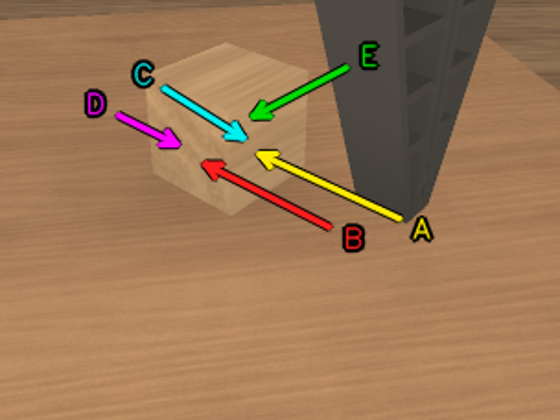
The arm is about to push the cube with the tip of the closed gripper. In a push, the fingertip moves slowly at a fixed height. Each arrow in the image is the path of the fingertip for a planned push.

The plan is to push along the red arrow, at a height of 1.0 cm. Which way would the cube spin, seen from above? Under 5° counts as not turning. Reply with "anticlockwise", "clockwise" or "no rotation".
clockwise
